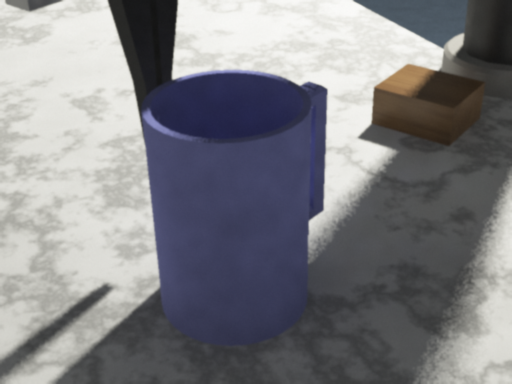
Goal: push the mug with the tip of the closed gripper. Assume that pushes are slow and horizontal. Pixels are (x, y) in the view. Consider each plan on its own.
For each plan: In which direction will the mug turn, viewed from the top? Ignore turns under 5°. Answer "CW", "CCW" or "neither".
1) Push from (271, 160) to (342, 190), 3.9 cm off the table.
CW
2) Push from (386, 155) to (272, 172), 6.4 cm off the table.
neither
